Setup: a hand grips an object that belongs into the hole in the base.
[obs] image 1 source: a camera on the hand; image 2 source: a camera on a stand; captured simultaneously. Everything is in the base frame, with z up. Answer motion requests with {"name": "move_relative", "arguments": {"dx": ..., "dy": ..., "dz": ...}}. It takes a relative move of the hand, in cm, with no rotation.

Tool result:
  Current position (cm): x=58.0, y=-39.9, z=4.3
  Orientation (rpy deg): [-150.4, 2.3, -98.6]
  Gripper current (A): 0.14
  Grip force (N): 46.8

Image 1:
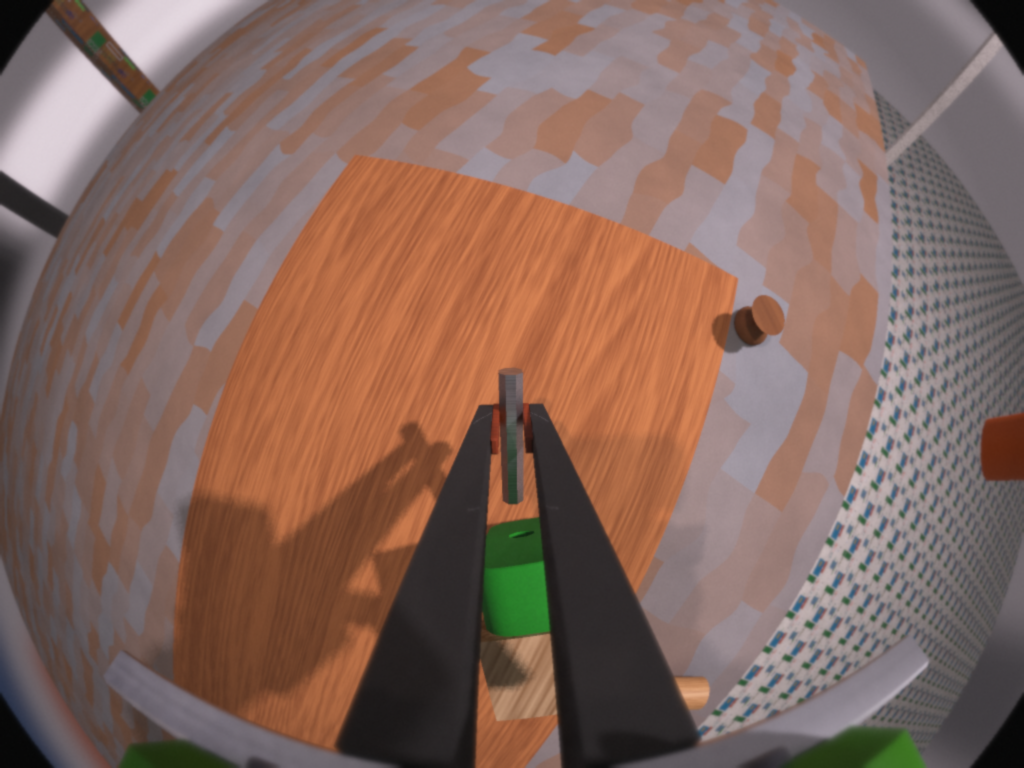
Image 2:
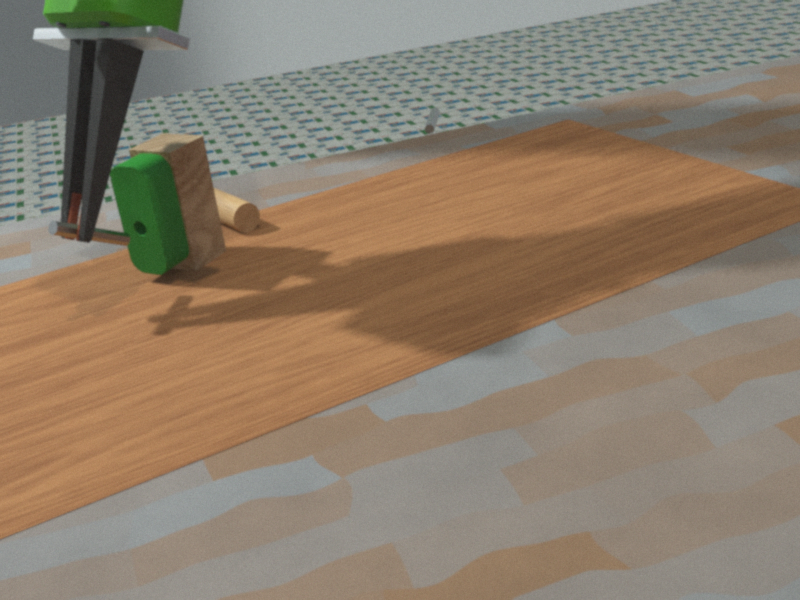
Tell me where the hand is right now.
x=58.0, y=-39.9, z=4.3
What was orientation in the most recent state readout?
[-150.4, 2.3, -98.6]
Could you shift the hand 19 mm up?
{"name": "move_relative", "arguments": {"dx": 0.0, "dy": 0.0, "dz": 1.9}}
